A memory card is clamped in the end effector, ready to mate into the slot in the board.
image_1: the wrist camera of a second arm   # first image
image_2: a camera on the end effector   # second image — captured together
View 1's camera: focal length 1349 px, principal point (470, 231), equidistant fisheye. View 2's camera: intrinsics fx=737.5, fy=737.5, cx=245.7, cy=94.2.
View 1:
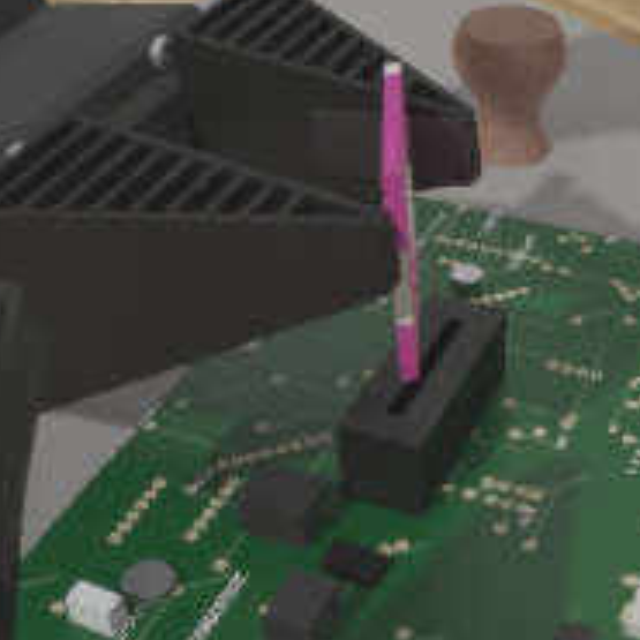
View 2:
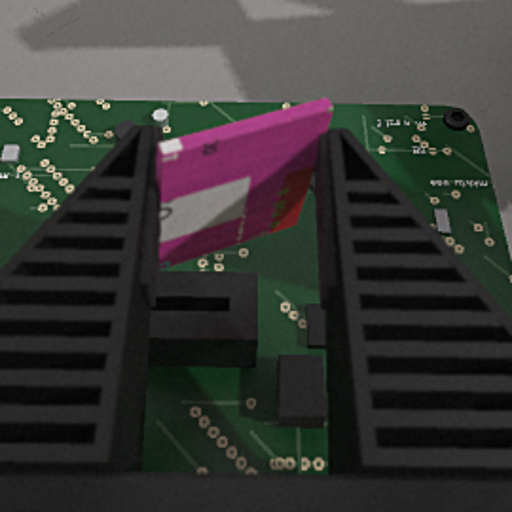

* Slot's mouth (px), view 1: (426, 365)
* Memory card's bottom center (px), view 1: (410, 318)
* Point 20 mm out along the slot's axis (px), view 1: (424, 251)
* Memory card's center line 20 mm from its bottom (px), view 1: (399, 195)
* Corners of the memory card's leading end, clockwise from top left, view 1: (402, 262), (417, 261), (418, 380), (402, 381)
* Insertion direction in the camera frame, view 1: [-0.01, 0.84, 0.54]
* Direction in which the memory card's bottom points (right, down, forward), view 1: [0.04, 0.80, 0.61]
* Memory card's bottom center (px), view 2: (227, 241)
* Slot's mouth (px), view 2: (160, 303)
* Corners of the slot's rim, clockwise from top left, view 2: (93, 295), (229, 297), (229, 310), (91, 308)
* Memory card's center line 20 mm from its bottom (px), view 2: (239, 175)
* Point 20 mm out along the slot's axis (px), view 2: (151, 249)
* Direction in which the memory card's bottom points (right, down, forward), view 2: [-0.11, 0.63, 0.77]
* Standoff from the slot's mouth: 1.73 cm
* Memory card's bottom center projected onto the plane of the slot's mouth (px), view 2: (227, 288)
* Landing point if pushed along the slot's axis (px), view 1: (412, 418)
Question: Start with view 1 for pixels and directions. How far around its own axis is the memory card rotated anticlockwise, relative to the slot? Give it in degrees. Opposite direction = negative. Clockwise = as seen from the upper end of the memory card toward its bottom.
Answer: 23
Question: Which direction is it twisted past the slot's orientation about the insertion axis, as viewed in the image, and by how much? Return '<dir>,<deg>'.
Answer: counterclockwise,23
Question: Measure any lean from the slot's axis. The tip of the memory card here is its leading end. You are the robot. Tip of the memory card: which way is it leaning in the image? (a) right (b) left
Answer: a
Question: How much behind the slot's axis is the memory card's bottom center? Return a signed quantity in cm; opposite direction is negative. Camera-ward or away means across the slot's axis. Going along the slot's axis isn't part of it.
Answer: -1.20
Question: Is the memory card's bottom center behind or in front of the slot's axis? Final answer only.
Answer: In front
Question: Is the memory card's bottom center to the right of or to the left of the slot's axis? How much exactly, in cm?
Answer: 0.21 cm left
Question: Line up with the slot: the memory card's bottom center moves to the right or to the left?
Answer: Right
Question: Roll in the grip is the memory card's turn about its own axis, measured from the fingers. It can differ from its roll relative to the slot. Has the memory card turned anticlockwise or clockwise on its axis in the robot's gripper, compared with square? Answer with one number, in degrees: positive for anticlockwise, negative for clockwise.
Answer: 23
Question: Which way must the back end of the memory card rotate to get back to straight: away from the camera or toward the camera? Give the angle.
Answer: Away from the camera, 5°
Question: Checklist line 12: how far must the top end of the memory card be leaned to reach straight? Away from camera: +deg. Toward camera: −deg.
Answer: 5°
